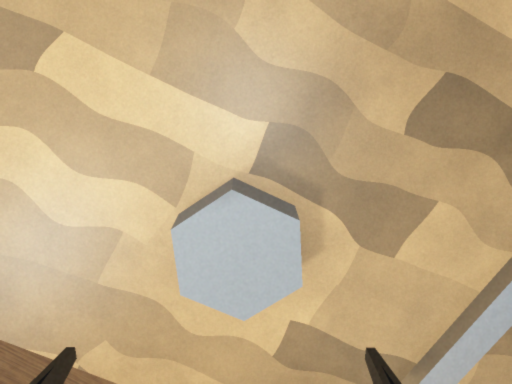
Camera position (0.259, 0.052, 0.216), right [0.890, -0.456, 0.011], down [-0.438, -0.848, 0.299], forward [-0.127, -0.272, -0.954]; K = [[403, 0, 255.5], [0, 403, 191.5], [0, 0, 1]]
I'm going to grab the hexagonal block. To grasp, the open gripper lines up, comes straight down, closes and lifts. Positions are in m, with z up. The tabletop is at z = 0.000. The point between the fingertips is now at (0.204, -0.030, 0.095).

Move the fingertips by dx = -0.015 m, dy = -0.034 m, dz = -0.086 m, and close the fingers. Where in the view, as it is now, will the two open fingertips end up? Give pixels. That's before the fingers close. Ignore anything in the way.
(148, 305) and (325, 305)

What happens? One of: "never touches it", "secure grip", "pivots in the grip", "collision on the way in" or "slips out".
slips out

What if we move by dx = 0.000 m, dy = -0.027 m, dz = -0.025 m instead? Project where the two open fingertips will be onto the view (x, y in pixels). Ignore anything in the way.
(134, 359) and (373, 360)
